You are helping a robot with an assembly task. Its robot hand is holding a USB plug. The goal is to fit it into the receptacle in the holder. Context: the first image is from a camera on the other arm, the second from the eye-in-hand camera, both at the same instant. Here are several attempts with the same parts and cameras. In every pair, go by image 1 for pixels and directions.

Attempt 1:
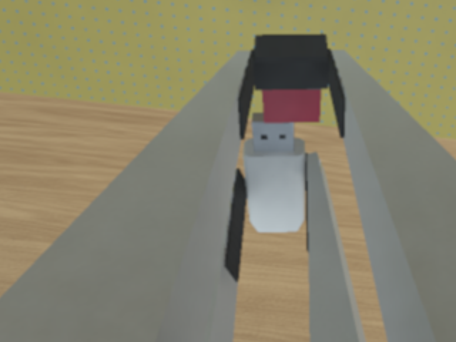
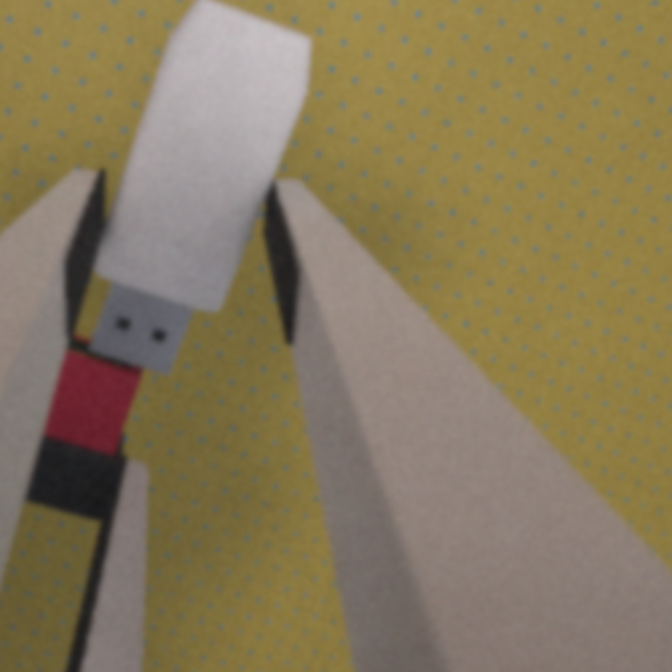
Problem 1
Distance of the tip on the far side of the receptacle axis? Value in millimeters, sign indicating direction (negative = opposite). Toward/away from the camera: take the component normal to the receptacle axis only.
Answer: -0.6

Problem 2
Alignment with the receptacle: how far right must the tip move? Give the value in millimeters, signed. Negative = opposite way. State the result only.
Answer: 5.5

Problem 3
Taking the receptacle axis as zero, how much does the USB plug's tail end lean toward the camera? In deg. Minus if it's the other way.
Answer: 4

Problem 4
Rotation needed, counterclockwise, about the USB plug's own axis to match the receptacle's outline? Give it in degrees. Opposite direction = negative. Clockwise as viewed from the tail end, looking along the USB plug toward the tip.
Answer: 0
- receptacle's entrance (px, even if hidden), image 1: (291, 112)
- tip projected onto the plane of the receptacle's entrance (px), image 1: (272, 114)

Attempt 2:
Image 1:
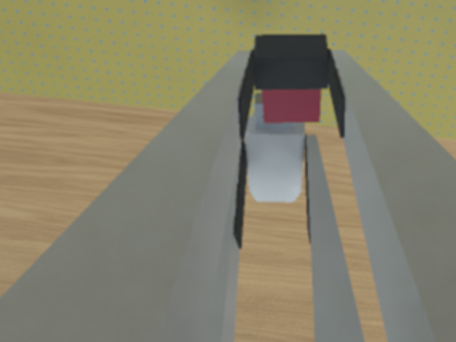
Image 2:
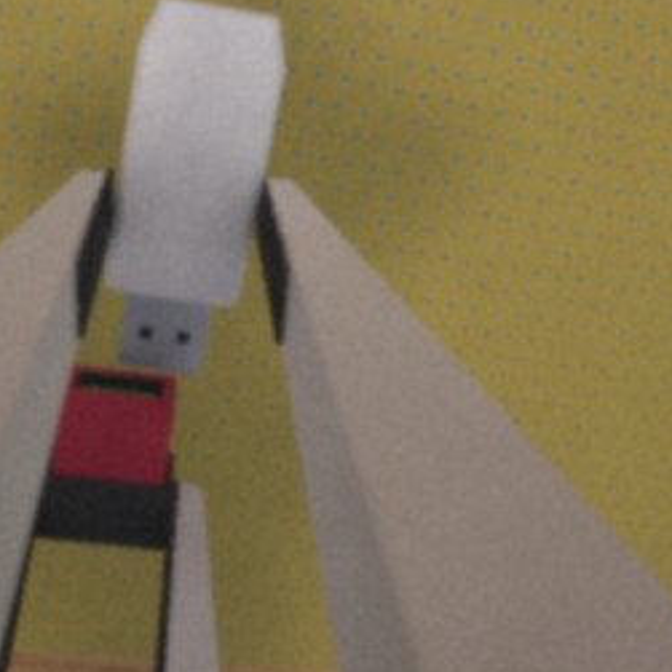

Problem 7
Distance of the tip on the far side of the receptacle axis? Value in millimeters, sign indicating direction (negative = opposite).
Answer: 6.6

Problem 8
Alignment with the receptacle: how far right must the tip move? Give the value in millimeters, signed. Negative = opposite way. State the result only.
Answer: 4.8

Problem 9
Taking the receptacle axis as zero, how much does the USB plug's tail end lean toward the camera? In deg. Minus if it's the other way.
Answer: -1

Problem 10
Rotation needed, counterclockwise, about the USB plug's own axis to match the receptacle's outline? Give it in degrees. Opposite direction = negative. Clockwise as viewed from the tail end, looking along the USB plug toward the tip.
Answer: -1
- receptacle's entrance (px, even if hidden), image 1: (291, 112)
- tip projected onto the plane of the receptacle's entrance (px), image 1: (274, 97)

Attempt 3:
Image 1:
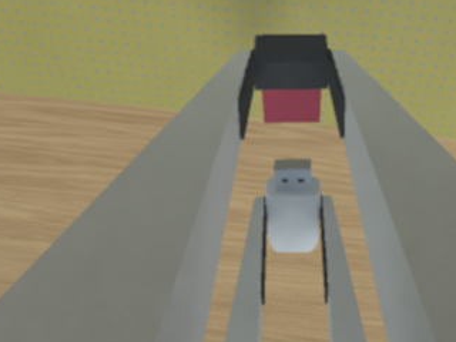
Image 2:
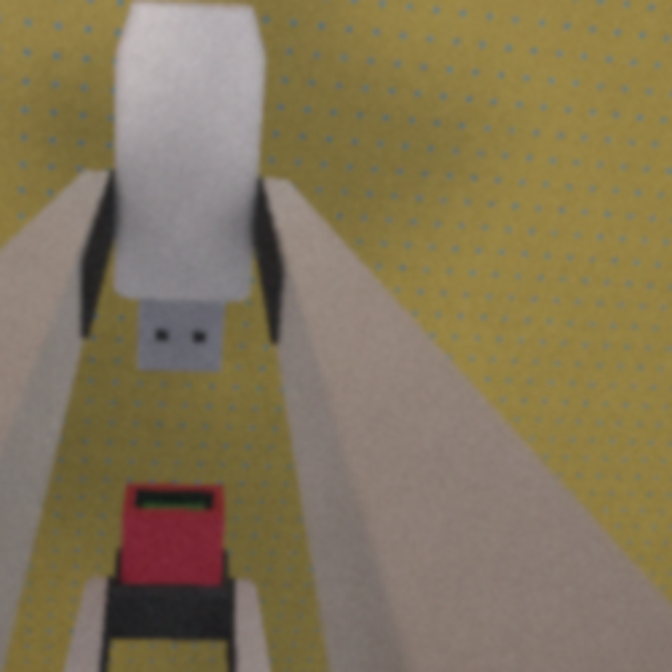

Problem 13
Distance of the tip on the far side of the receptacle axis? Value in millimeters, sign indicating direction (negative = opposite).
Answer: 0.0

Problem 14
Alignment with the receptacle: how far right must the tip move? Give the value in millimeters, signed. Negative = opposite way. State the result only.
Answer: 0.0

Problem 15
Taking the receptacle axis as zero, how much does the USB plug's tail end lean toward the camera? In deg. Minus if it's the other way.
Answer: 0

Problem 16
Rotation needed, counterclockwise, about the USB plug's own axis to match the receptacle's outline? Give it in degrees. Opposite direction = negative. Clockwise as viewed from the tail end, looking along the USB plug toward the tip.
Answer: 0
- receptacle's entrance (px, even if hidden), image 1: (291, 112)
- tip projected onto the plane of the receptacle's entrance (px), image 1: (291, 112)

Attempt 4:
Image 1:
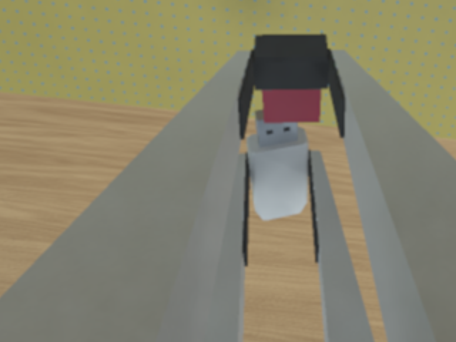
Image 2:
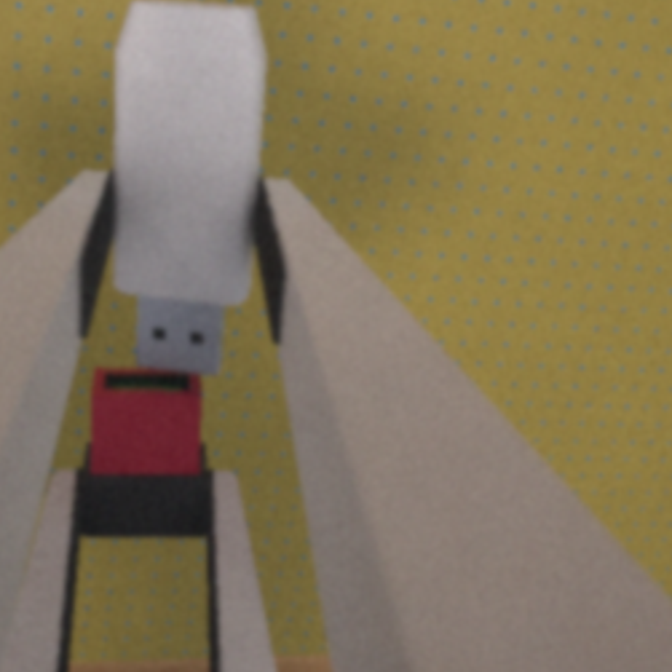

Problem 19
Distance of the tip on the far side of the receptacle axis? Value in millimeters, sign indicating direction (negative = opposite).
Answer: 2.1

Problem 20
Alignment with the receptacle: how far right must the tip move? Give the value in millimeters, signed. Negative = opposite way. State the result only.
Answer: 4.6

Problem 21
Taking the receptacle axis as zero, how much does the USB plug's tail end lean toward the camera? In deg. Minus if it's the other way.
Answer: 0

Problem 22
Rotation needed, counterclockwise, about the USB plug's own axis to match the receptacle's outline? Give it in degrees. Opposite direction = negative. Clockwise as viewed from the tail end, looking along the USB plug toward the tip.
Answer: 13
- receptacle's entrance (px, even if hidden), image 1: (291, 112)
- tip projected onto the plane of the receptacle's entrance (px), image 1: (275, 107)

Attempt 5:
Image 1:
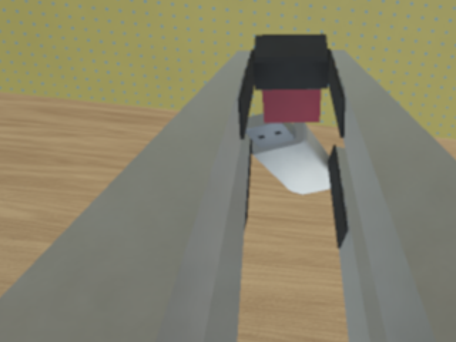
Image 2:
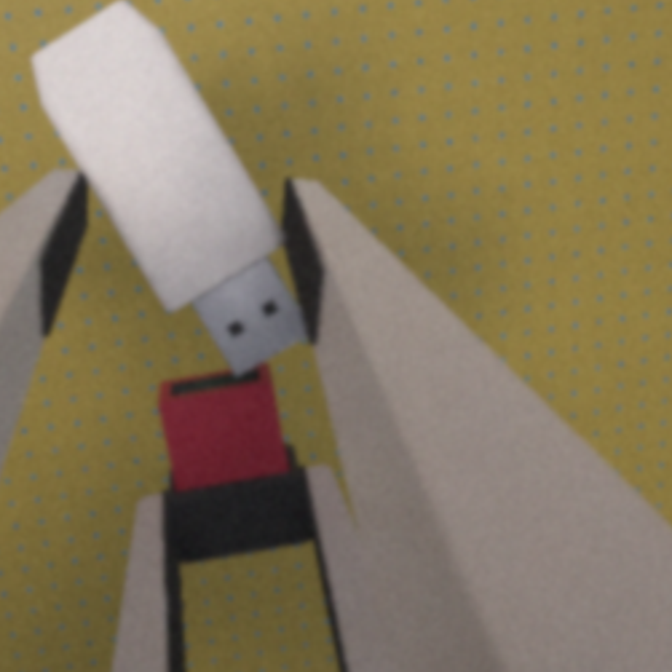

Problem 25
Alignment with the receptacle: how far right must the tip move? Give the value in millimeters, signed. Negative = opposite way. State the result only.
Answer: 8.8

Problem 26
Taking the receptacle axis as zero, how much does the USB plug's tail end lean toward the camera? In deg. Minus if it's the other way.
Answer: -12

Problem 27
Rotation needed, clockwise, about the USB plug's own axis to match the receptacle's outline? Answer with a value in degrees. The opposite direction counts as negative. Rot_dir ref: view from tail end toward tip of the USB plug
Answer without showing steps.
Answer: 0
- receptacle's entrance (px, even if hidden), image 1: (291, 112)
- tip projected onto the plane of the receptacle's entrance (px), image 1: (261, 113)

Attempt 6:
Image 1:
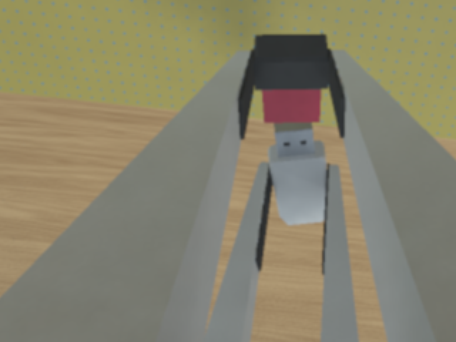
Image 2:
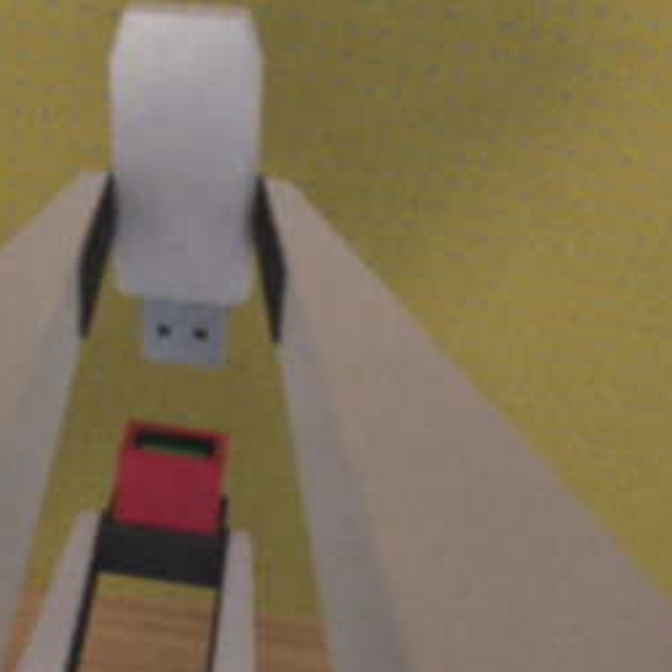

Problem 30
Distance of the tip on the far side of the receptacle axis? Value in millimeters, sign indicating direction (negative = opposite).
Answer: 5.6

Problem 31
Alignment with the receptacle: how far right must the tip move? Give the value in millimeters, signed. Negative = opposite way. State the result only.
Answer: -0.3

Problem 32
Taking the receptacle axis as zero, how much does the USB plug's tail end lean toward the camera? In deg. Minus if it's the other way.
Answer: 1

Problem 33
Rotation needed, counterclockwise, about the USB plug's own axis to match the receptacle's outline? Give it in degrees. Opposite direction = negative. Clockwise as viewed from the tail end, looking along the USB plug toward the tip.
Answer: 2
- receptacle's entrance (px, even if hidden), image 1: (291, 112)
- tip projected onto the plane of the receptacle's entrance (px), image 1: (292, 98)
